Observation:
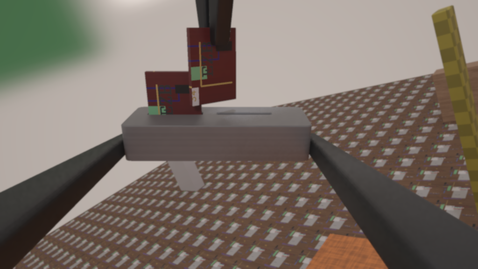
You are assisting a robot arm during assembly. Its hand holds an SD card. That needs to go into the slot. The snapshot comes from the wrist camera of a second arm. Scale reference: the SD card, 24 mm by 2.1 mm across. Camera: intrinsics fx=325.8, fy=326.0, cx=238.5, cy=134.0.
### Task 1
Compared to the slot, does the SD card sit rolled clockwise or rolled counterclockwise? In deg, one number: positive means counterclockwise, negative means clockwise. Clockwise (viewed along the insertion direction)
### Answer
+40
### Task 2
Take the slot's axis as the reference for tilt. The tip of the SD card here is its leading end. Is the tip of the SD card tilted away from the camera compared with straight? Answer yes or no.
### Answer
no
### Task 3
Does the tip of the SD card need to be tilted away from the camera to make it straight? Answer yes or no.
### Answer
yes
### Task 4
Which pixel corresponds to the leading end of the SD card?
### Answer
[214, 102]
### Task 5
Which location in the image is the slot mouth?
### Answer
[244, 113]
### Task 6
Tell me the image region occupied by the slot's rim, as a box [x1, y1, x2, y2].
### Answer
[217, 112, 270, 114]
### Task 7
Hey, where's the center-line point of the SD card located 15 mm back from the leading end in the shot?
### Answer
[213, 68]
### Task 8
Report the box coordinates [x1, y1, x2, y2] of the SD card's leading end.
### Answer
[190, 98, 236, 106]
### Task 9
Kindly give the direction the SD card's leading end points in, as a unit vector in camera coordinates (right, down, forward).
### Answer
[0.00, 0.95, 0.31]
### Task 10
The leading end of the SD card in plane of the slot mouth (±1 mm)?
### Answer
no
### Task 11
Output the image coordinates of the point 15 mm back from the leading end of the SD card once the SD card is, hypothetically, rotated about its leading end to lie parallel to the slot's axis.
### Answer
[213, 68]
